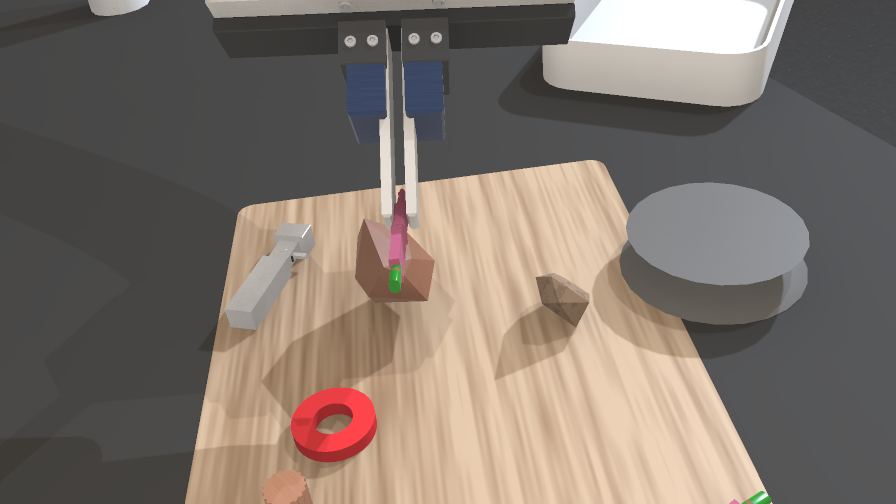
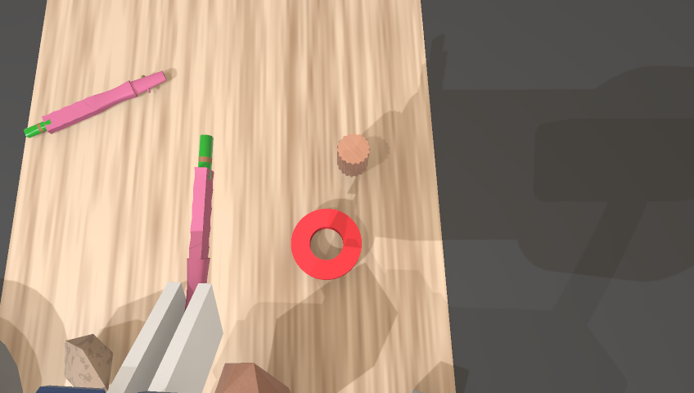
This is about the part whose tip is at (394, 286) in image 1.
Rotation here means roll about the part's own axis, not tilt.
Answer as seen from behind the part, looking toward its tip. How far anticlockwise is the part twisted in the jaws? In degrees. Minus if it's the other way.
-6

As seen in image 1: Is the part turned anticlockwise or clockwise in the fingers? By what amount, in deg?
6° anticlockwise
